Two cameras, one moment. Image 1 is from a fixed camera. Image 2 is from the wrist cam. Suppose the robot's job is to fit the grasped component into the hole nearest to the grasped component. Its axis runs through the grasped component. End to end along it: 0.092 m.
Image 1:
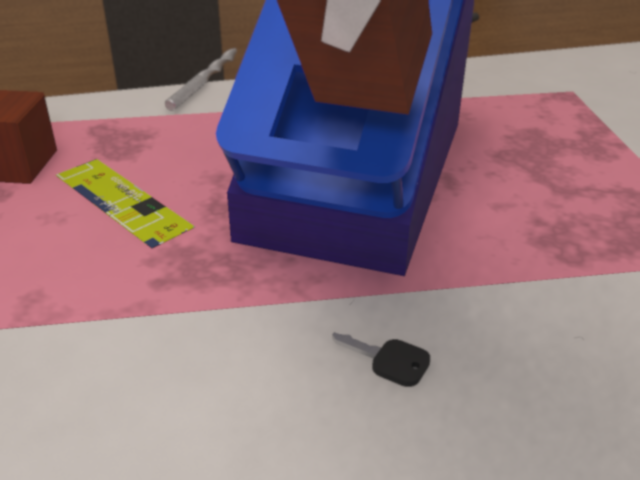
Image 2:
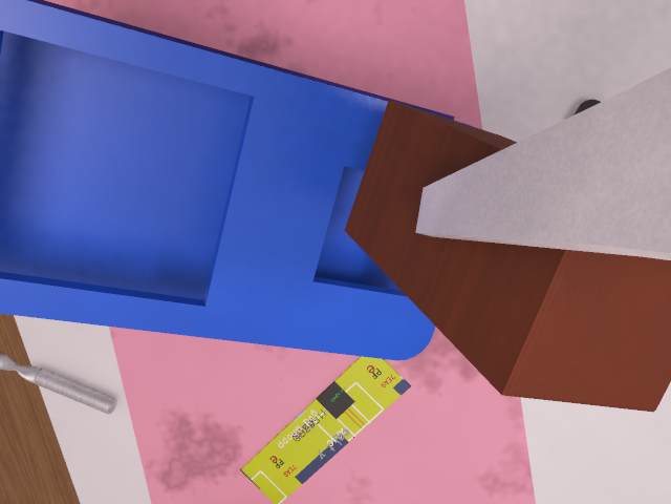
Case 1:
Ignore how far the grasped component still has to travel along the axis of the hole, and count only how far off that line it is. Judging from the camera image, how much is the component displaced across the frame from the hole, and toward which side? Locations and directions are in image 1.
24.9 mm toward the right
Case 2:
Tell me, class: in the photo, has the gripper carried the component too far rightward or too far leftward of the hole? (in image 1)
It has carried it too far rightward.
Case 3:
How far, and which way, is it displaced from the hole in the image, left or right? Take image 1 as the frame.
24.9 mm right
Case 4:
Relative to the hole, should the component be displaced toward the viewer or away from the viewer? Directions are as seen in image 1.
Away from the viewer
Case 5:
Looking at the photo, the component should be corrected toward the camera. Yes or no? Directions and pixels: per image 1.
No
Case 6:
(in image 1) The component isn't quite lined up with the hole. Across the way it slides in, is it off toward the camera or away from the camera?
toward
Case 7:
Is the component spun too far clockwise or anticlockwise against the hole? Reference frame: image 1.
clockwise
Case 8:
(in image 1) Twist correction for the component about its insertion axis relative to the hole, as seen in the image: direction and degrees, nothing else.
counterclockwise 2.0°
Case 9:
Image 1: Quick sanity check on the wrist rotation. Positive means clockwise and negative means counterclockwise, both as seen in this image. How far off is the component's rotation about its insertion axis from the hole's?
2.0°
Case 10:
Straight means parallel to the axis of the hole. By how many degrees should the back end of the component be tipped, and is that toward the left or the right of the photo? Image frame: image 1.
4.3°, toward the right.
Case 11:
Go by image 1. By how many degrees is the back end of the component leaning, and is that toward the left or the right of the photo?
4.3°, toward the left.
